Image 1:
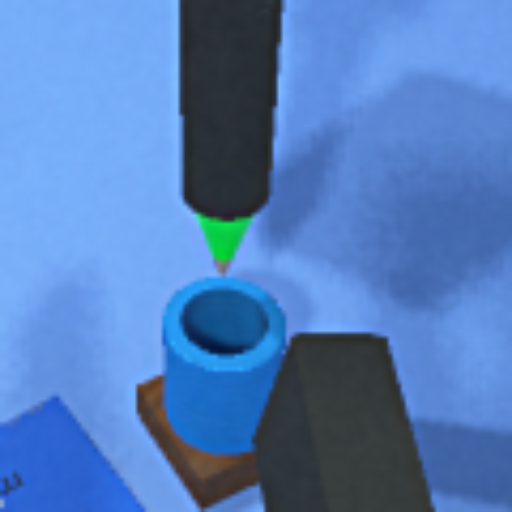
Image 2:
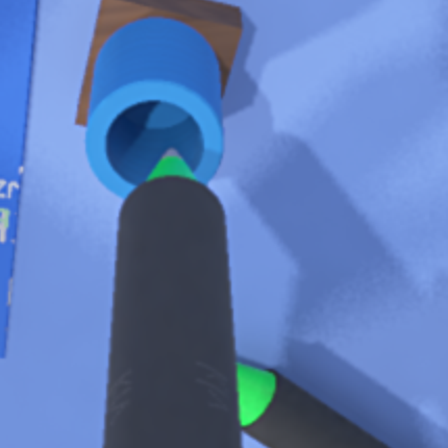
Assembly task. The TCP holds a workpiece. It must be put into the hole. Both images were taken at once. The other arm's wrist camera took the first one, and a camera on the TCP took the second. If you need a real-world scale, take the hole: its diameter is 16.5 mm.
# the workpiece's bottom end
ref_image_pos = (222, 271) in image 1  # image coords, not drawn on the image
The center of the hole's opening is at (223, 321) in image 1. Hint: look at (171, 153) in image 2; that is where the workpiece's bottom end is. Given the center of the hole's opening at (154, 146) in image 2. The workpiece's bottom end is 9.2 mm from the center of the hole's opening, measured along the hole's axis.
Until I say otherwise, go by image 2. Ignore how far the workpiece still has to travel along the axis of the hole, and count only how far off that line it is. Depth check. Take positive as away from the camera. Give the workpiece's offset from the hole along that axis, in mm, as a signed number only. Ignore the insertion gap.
-3
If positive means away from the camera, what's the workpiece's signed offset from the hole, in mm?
-3 mm
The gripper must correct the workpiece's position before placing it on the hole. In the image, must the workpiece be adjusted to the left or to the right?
To the left
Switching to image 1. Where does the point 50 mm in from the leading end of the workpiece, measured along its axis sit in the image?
(229, 64)
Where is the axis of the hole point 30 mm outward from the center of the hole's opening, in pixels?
(226, 211)
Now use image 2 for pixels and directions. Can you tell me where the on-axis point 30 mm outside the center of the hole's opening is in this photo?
(151, 239)
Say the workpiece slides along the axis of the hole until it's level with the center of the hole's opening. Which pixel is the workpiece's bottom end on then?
(171, 127)
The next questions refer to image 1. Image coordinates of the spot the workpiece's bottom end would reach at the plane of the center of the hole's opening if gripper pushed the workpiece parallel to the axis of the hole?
(221, 303)
